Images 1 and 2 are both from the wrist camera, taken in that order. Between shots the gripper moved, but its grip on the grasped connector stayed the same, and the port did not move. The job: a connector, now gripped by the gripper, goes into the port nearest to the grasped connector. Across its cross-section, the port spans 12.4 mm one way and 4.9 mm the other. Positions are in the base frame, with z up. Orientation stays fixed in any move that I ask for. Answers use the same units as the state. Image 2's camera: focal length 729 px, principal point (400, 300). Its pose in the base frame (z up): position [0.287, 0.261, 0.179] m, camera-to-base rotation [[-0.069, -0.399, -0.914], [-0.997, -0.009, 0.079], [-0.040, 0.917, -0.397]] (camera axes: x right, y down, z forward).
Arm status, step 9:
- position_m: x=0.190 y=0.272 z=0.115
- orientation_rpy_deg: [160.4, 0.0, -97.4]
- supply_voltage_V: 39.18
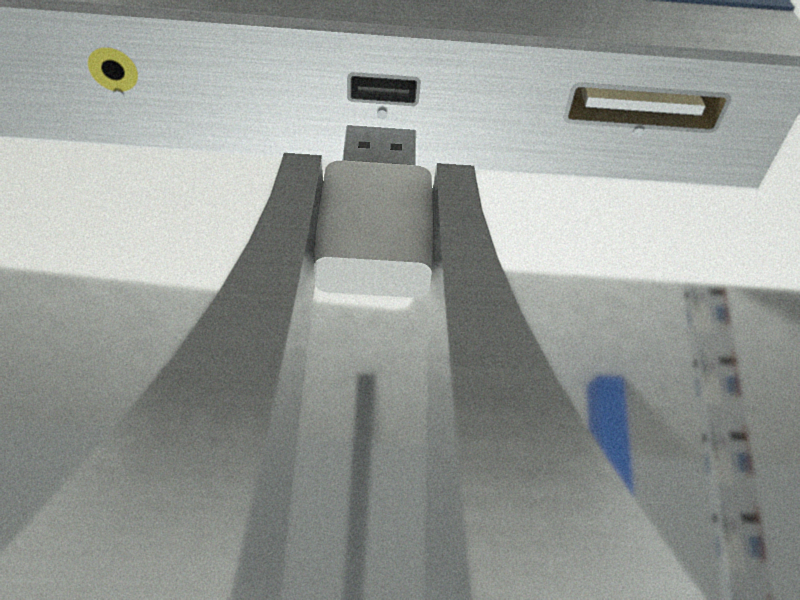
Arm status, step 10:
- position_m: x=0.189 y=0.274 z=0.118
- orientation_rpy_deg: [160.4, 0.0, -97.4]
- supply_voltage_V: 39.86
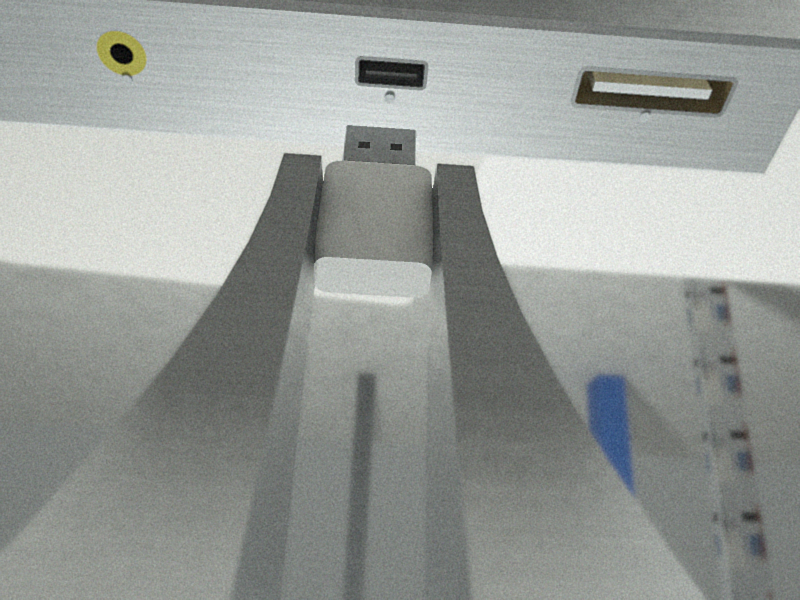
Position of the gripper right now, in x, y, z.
x=0.189 y=0.274 z=0.118
